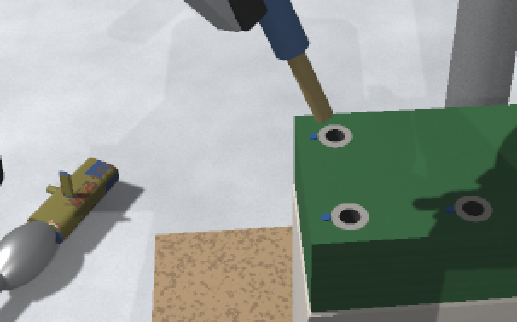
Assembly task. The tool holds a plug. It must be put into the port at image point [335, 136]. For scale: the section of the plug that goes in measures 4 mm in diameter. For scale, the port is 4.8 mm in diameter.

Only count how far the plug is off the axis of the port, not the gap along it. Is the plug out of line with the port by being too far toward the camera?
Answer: Yes
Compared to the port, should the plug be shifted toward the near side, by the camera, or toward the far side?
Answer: Toward the far side, 24.0 mm.
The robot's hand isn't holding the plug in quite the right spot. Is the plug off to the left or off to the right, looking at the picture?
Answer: It's off to the left.
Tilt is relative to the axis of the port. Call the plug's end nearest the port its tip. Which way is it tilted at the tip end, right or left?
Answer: right
